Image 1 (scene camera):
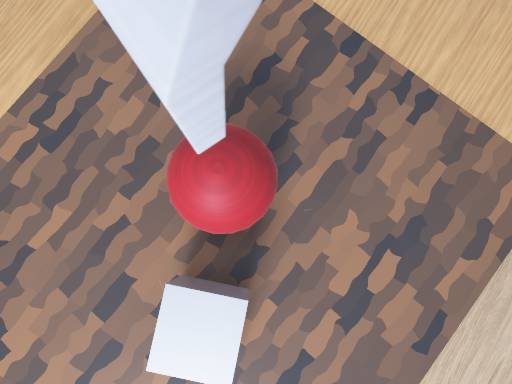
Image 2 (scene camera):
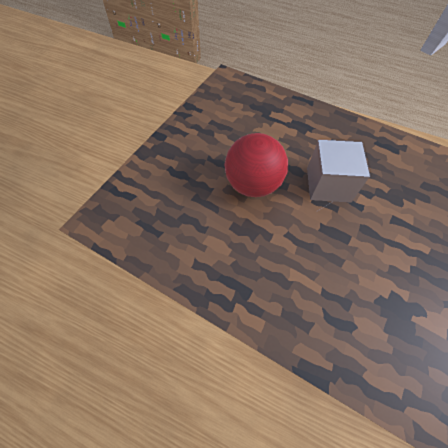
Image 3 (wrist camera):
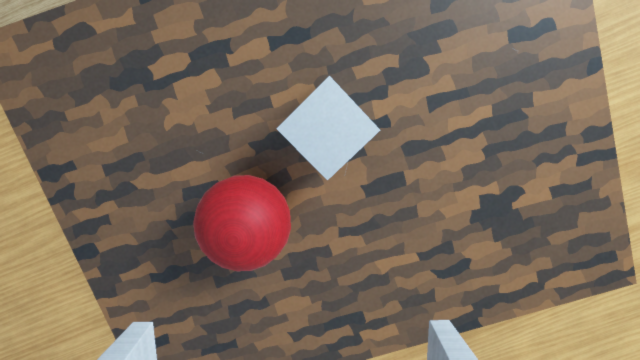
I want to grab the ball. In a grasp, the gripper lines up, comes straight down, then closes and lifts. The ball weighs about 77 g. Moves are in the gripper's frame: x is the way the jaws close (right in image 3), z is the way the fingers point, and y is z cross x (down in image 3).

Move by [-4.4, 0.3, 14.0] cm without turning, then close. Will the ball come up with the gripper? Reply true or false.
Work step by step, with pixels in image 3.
Open fingertips: [178, 210] and [297, 210]
Their height above the table: 3.9 cm
Way in: clear.
The fingers overlap it by 2.4 cm from their tips.
Width at the pads: 5.9 cm
Once gripped, the pads press on it about 15° from head-on.
Weight: about 77 g
Center of mass: [243, 222], 1.1 cm horizontally from the middle of where it's gripped
The pads can hold that.
Answer: true

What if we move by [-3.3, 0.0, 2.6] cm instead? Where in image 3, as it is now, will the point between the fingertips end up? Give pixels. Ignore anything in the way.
[201, 297]

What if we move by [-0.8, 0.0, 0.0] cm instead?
[261, 344]

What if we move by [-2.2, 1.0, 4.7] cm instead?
[245, 292]

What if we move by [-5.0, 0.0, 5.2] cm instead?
[179, 265]

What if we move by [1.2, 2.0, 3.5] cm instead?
[329, 333]
